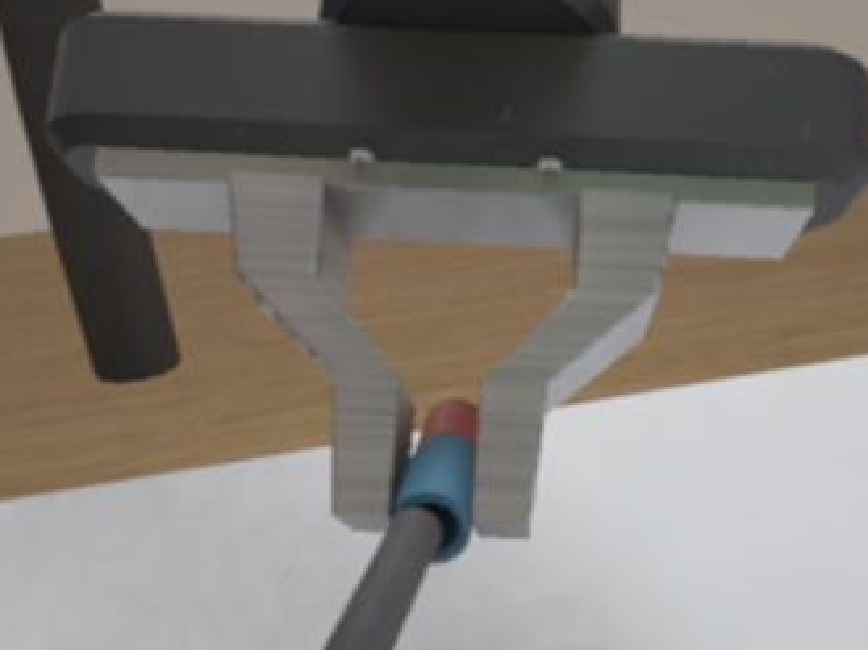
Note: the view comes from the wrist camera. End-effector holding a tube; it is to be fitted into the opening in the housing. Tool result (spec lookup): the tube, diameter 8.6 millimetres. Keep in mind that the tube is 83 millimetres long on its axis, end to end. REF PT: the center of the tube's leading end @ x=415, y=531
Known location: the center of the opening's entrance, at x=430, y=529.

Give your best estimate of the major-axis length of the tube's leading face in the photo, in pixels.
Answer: 52 px
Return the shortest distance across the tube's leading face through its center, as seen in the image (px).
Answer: 44 px
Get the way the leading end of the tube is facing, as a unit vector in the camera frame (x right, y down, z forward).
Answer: [0.12, -0.41, 0.91]
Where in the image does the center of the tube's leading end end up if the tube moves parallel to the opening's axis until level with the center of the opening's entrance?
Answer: x=417, y=524
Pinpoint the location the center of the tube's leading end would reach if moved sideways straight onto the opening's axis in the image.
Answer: x=428, y=535
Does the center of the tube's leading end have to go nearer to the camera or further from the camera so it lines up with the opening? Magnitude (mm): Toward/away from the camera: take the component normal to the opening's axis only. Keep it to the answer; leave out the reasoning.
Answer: 0 mm
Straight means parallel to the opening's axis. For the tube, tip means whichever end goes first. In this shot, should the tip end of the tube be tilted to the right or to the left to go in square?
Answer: It should be tilted to the left.
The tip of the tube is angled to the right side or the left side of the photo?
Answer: It is angled to the right side.
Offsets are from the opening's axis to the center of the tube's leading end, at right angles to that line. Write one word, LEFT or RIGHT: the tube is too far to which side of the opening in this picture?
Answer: LEFT
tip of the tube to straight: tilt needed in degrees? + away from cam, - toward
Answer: +2.1°
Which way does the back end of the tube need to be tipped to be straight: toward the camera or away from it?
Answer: The back end needs to be tipped toward the camera.
